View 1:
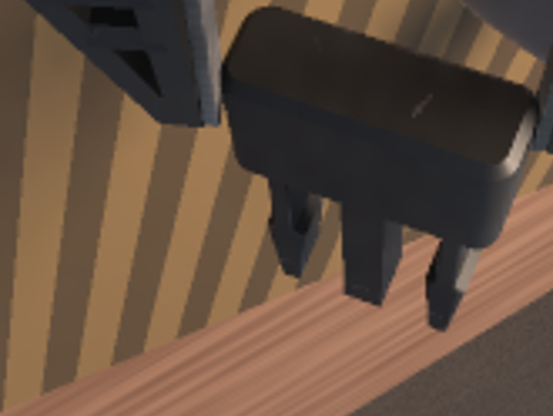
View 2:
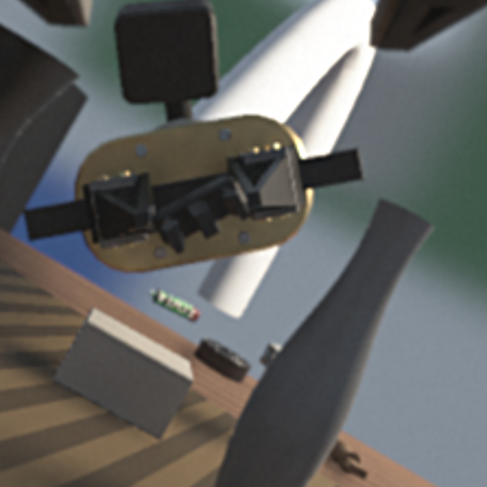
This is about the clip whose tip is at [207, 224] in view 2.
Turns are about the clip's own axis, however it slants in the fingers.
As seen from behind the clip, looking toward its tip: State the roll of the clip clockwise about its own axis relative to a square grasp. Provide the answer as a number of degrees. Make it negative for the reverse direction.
17

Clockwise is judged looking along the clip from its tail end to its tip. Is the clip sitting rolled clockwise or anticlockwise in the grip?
clockwise

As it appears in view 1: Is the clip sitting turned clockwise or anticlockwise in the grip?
clockwise

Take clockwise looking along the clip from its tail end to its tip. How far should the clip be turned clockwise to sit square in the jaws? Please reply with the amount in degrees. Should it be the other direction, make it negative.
-17
